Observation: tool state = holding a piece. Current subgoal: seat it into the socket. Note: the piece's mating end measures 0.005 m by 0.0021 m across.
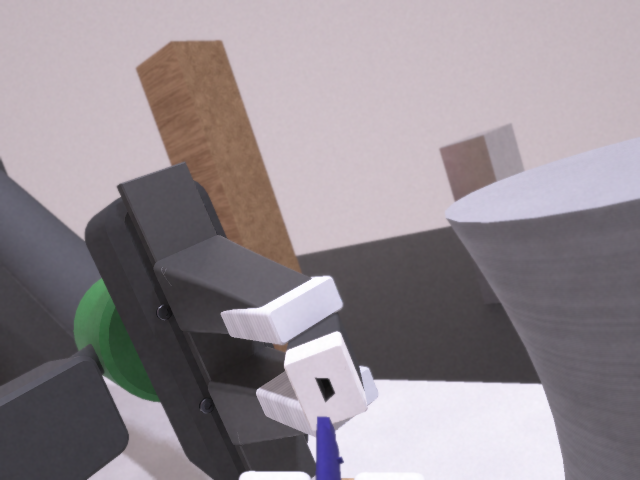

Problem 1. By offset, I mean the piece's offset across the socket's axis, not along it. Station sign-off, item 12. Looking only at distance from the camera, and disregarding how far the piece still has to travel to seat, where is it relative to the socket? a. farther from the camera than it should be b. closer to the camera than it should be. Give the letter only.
a

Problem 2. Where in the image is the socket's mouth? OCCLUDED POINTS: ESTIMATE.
(326, 388)

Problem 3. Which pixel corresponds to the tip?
(327, 425)

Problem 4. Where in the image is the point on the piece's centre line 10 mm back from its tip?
(328, 456)

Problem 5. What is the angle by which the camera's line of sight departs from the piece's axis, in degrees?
28°

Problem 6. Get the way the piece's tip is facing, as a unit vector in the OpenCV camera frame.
[0.00, -0.15, 0.99]

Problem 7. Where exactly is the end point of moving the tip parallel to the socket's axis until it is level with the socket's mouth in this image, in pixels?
(326, 399)
